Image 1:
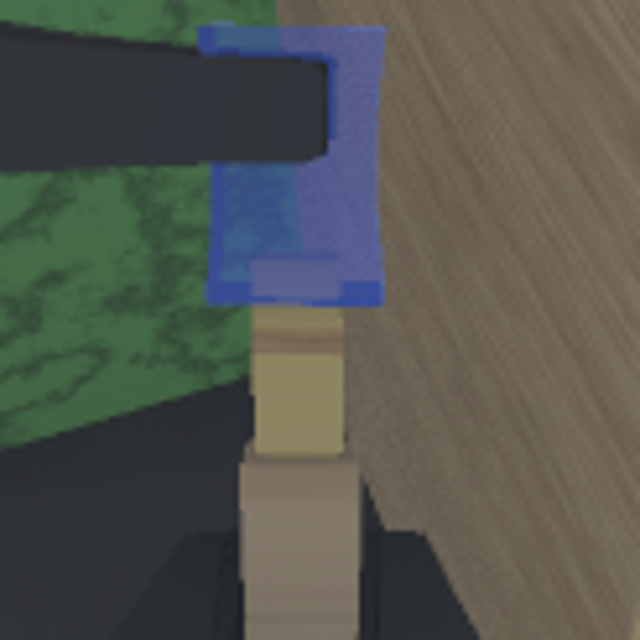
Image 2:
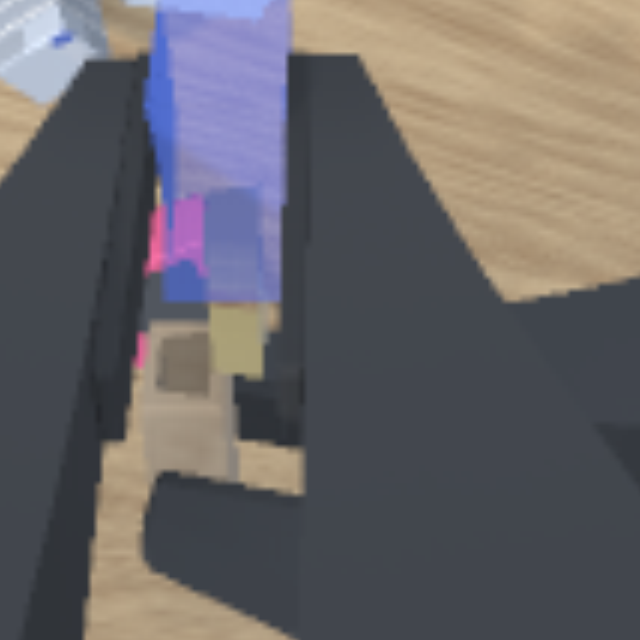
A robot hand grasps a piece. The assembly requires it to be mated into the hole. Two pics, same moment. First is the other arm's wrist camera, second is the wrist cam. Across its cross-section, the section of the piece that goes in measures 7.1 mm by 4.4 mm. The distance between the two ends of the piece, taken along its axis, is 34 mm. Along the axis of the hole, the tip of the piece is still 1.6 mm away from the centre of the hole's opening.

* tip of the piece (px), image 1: (300, 448)
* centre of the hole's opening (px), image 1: (301, 449)
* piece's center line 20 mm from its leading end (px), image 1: (297, 205)
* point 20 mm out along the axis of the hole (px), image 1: (296, 218)
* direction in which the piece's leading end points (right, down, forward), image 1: [-0.01, 0.95, 0.30]
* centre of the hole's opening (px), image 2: (184, 363)
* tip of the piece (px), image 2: (239, 348)
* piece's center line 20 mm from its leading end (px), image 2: (228, 179)
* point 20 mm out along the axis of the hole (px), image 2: (169, 198)
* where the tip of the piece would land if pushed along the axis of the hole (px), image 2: (240, 360)
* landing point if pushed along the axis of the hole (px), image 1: (300, 466)

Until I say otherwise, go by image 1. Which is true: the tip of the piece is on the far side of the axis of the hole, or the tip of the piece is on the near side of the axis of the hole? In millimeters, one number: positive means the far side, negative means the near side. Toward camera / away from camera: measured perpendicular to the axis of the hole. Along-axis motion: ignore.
-5

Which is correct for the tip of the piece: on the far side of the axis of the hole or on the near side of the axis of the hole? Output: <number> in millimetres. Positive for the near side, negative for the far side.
5
